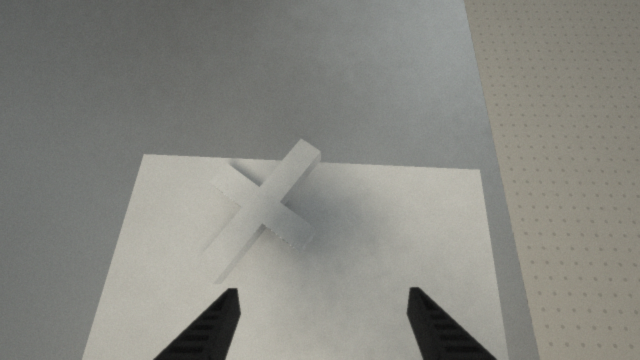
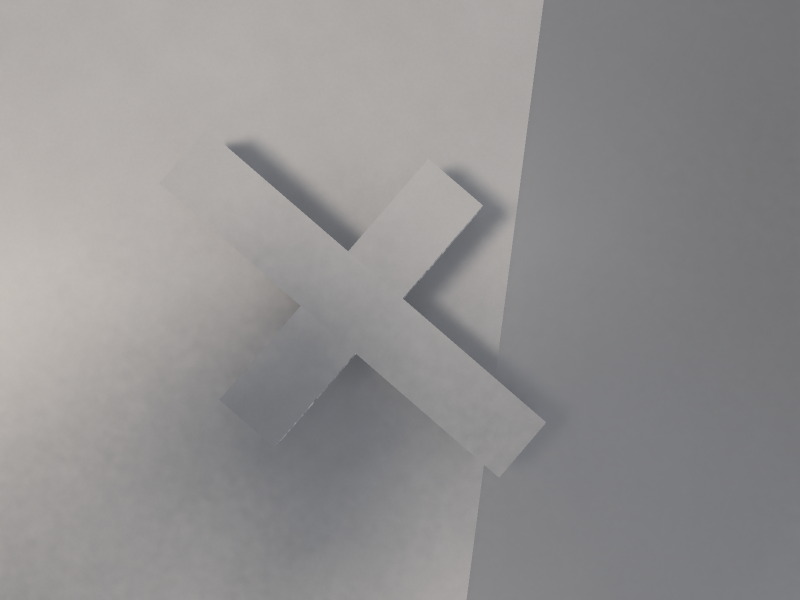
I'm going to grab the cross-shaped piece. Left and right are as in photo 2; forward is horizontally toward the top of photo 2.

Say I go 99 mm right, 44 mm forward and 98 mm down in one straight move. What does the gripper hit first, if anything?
Nothing
